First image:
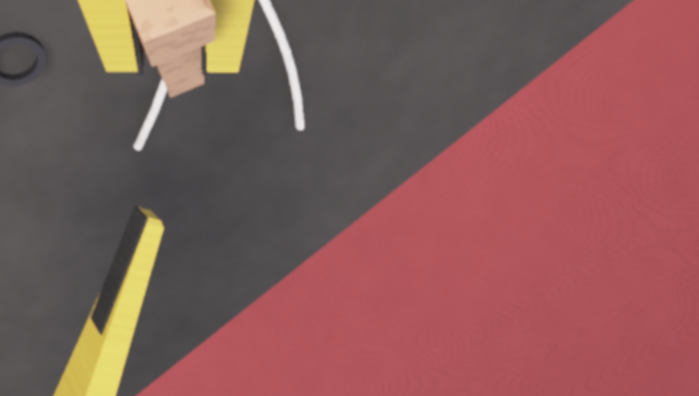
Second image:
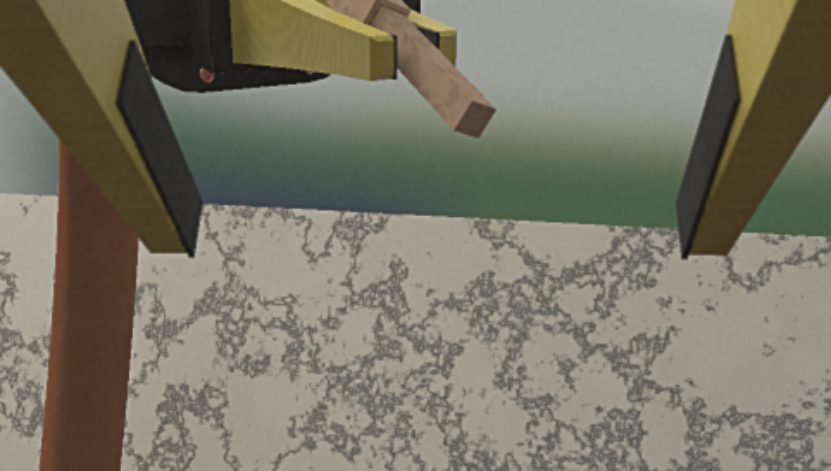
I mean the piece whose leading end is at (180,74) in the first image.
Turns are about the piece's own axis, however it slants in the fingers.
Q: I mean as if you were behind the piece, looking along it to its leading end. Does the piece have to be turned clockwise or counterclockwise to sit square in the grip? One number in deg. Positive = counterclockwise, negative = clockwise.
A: -23

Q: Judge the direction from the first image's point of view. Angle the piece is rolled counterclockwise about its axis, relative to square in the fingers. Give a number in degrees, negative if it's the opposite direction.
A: 23

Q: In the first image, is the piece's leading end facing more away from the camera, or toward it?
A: away
